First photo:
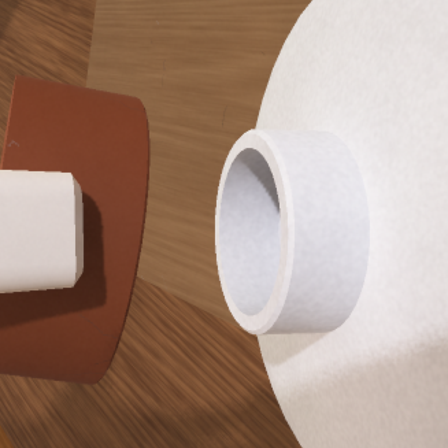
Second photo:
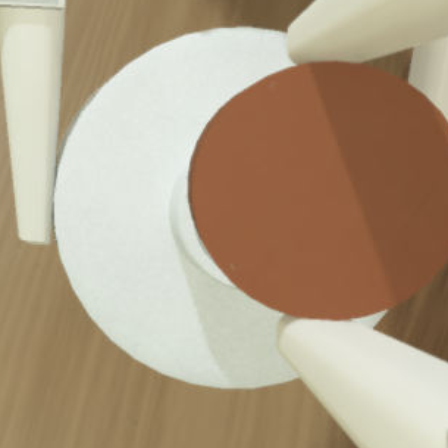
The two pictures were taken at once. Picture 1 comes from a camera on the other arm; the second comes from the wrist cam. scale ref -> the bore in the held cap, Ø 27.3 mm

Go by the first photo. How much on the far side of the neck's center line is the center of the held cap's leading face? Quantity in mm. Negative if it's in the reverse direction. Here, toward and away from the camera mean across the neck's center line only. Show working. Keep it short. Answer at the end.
The first photo: leading end at (111, 239), neck at (246, 231)
The second photo: leading end at (304, 186), neck at (256, 216)
Let g be the gap along the axis, d the offset away from the first photo's camera, and s the offset downward in the first photo
s ≈ 0.9 mm
In the first photo it looks 14.8 mm out along the axis: 0.93 g + 0.36 d = 14.8
In the second photo it looks -6.0 mm across the axis (down is positive): 0.96 d - 0.27 s = -6.0
Solving: g = 18.2 mm, d = -6.0 mm
=> -6.0

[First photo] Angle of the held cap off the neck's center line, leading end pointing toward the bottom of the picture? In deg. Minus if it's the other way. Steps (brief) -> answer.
Leading end at (111, 239)
10 mm back along its center line: (23, 226)
If it were straight, that would be at (22, 240)
The difference has a component of 14.2 px toward the top of the picture
At about 9.1 px/mm, that's 14.2 / 9.1 = 1.6 mm
Its rear end leans asin(1.6 / 10) = 9° that way, so its leading end points toward the bottom of the picture
=> 9

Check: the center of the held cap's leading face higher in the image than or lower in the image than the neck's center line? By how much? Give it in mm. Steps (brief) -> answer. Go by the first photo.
Leading end at (111, 239), neck at (246, 231)
Gap along the axis ≈ 18.2 mm
Pushed straight on, it lands at (265, 239)
Its miss has a component of 7.5 px toward the bottom of the picture
Scale that way ≈ 8.3 px/mm
Offset = 7.5 / 8.3 = 0.9 mm
=> 0.9 mm lower
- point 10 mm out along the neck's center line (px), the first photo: (168, 231)
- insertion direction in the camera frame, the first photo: [0.99, 0.00, 0.16]
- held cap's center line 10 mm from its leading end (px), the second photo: (319, 190)
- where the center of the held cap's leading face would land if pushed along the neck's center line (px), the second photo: (263, 180)
